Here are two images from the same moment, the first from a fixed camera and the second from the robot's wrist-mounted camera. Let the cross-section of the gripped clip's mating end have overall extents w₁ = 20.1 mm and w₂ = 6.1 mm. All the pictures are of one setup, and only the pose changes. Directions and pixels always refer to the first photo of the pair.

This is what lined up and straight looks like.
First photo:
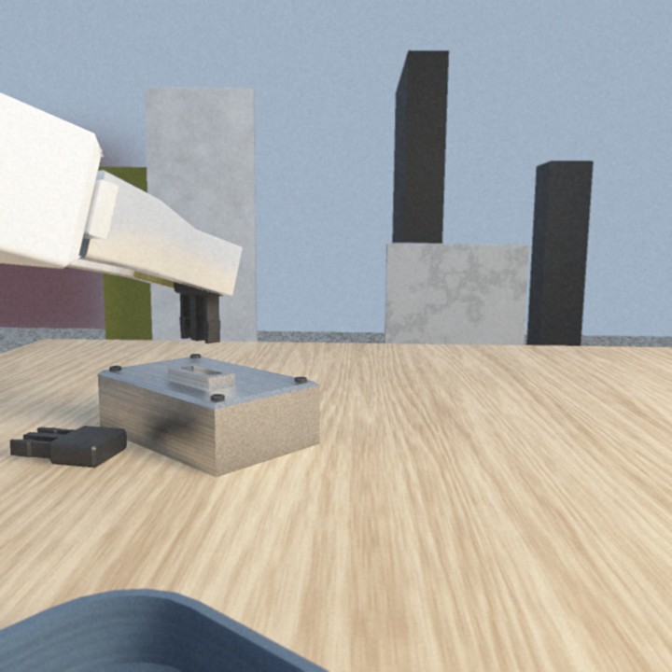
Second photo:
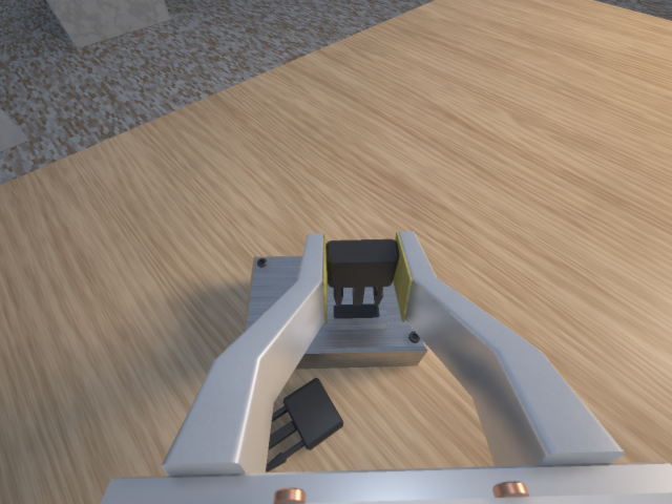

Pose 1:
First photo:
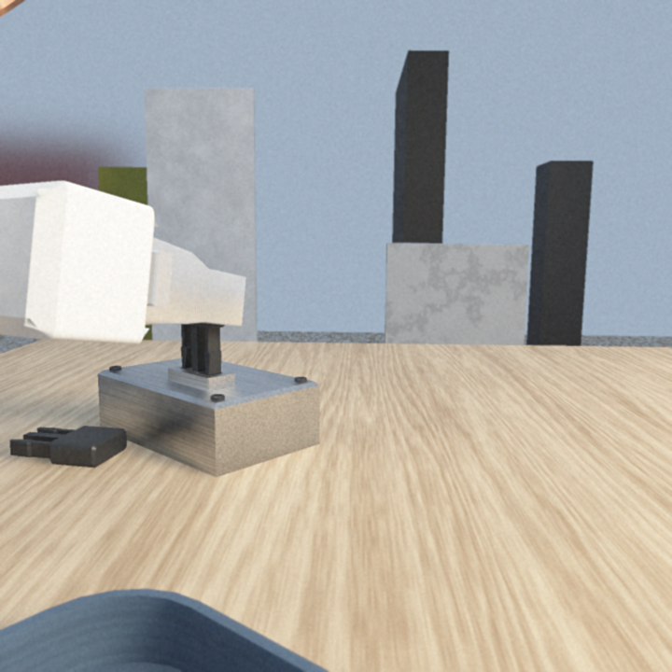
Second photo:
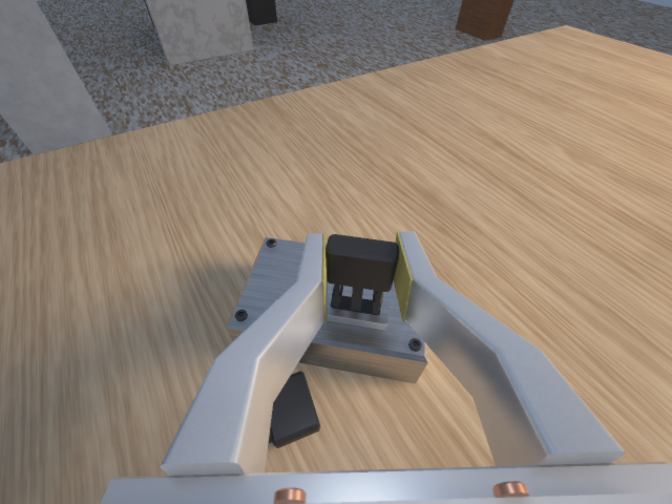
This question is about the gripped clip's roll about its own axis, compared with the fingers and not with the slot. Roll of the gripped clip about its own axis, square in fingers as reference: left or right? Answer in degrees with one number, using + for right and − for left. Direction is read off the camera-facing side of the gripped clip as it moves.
-11

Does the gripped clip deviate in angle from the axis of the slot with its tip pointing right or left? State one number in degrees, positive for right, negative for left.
0

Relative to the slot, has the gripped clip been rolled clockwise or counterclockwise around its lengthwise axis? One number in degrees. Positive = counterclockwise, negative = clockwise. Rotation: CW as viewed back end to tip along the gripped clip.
0

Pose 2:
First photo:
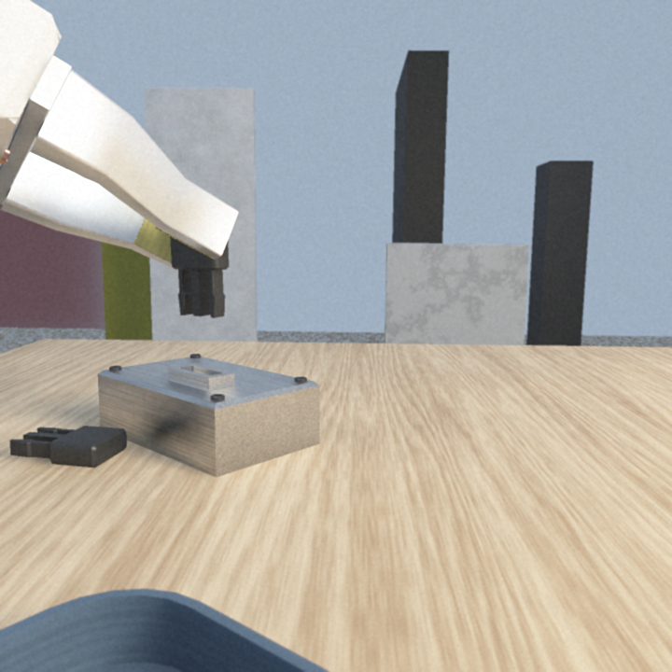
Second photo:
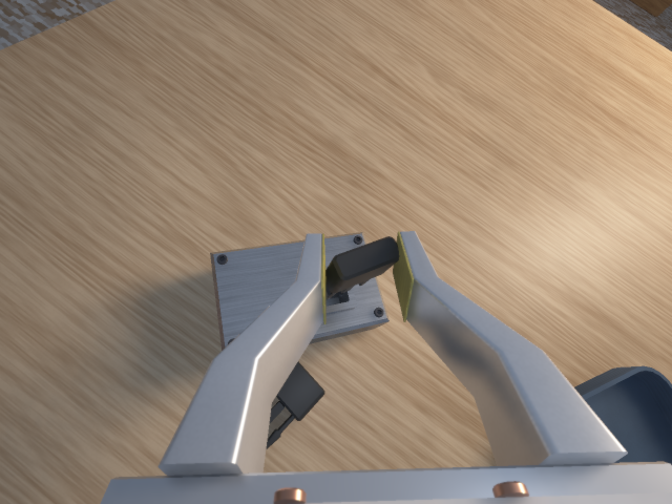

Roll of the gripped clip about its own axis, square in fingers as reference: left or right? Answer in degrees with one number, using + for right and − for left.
23

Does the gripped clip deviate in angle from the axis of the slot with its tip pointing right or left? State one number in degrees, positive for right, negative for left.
1

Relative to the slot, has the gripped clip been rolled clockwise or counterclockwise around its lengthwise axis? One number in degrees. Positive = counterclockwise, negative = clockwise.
11

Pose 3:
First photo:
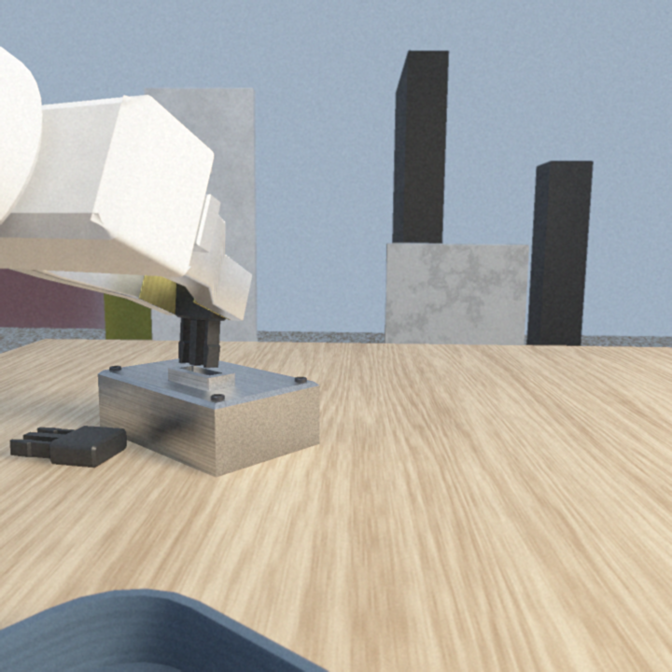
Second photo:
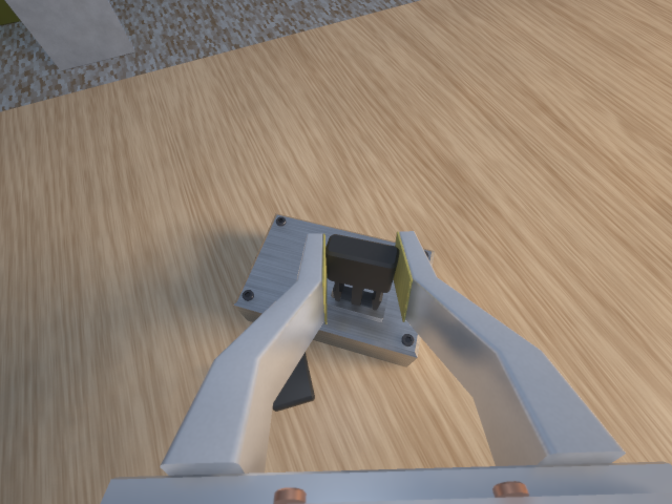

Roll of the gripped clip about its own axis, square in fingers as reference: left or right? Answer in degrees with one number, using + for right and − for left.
-16

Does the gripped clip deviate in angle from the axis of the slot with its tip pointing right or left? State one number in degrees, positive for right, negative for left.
-4

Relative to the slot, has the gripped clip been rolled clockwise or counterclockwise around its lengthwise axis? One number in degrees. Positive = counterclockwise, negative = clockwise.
1

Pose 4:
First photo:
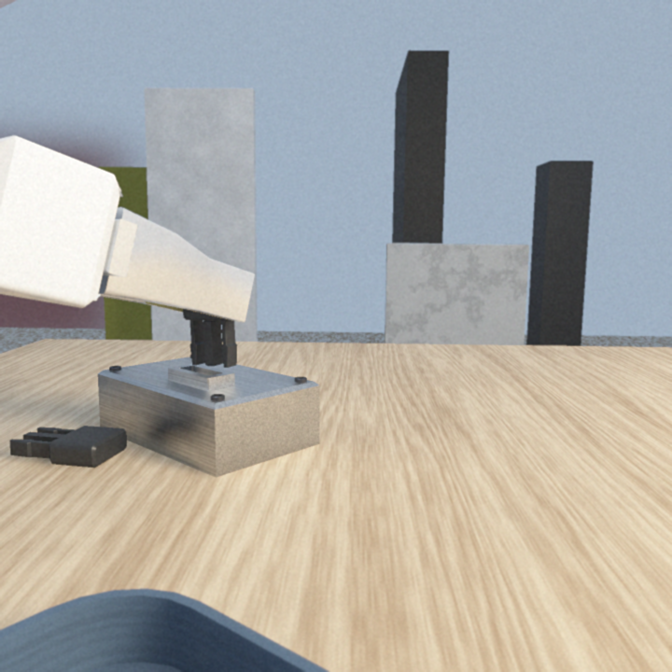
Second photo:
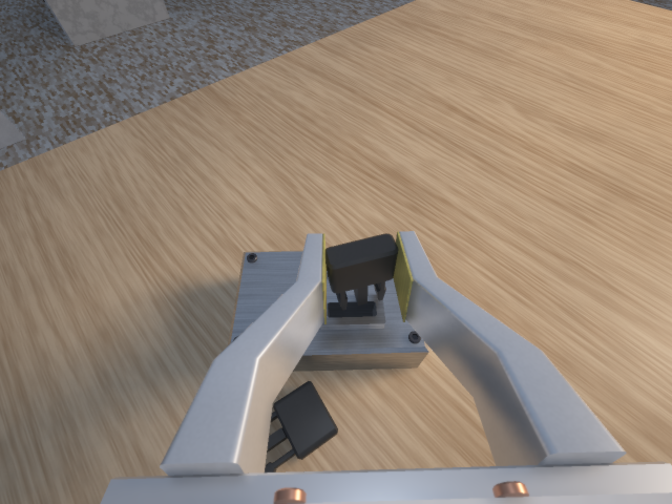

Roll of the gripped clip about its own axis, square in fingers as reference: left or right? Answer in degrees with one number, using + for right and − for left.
13

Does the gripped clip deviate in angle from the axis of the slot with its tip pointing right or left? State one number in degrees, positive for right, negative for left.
2

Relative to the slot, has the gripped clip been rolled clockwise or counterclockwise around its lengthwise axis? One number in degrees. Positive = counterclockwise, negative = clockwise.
13
